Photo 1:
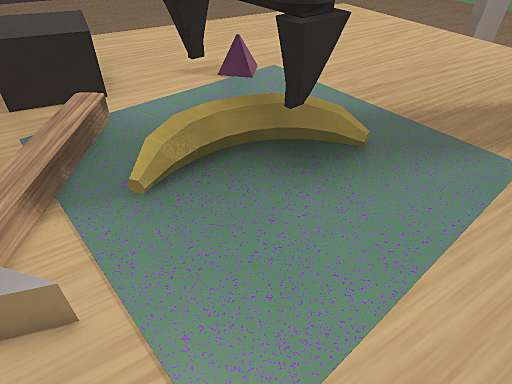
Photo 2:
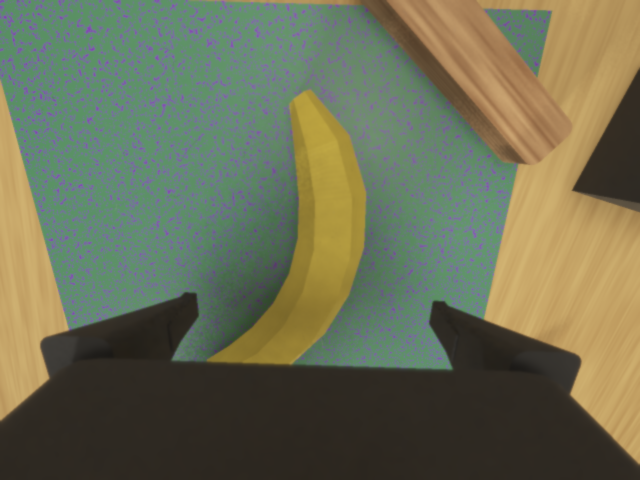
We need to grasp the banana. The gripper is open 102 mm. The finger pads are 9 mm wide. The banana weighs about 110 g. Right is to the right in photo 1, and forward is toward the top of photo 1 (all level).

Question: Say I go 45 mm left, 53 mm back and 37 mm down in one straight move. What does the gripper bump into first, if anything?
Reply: Nothing
